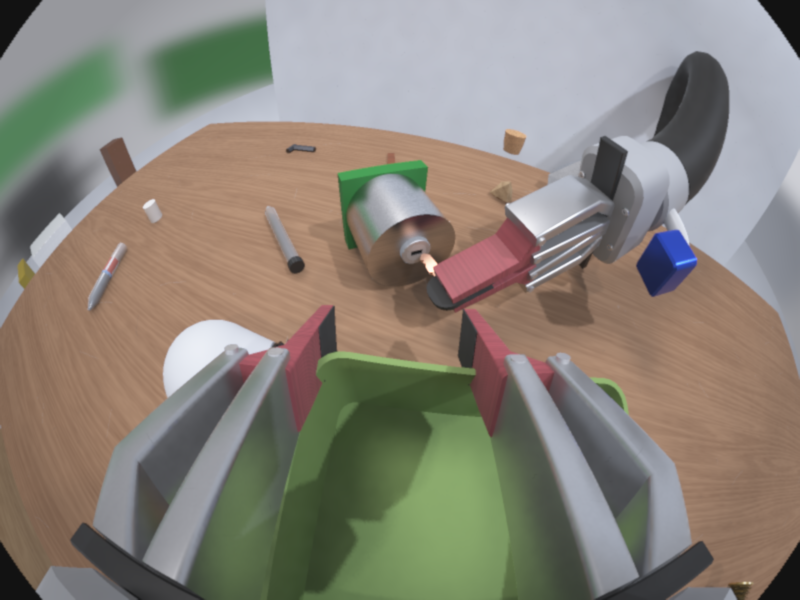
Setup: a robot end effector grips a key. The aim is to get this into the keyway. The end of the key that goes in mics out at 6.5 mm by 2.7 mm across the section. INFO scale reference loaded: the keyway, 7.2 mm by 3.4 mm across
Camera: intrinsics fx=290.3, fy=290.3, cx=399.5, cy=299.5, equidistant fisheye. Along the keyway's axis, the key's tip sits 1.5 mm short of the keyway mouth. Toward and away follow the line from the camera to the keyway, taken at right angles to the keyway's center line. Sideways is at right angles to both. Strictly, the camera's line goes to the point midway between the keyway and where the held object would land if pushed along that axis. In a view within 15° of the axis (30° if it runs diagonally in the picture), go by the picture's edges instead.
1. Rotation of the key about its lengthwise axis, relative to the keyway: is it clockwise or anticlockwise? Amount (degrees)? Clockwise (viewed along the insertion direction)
Unclear from this view: probably between 5° anticlockwise and 39° anticlockwise. I'd look again from closer, or from another side.

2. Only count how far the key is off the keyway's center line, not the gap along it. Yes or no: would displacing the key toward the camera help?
Yes

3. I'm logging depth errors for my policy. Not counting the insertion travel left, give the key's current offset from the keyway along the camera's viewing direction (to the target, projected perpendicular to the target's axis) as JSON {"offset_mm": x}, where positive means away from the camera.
{"offset_mm": 3.7}

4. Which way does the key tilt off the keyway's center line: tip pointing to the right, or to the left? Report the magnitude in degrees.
4° left

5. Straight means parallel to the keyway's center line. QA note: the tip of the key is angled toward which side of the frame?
Left

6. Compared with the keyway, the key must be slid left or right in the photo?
Left

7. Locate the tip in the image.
[422, 255]

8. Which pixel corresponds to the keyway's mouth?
[416, 252]

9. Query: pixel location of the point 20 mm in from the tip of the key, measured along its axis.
[439, 277]

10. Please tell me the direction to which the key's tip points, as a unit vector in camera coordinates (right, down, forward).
[-0.43, -0.71, 0.56]

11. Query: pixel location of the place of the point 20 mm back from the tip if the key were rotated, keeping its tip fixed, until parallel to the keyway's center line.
[437, 279]

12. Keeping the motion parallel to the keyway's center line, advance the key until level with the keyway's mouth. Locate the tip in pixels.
[421, 253]

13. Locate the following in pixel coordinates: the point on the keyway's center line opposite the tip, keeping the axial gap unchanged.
[417, 254]
